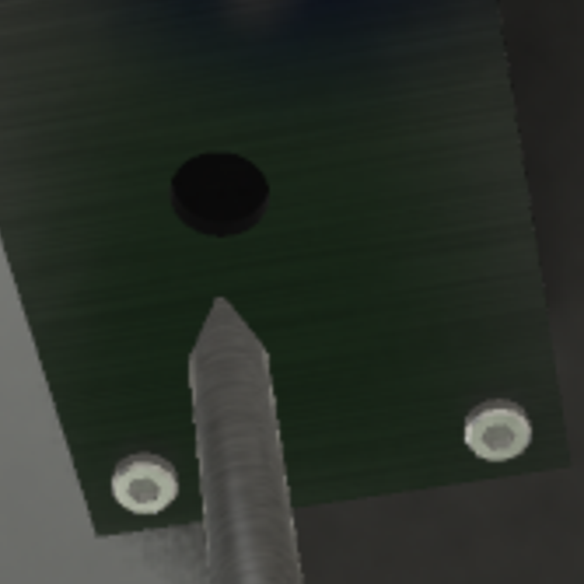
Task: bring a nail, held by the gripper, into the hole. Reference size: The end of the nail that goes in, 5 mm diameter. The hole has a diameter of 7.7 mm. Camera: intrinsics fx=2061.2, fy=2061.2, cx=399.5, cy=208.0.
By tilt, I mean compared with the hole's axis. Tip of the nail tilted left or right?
Left

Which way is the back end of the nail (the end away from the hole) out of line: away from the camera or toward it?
Toward it

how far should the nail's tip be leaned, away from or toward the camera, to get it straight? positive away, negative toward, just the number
-3°

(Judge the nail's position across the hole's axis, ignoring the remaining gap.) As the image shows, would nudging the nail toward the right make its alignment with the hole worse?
Yes

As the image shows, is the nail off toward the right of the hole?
Yes

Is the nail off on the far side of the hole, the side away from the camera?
No
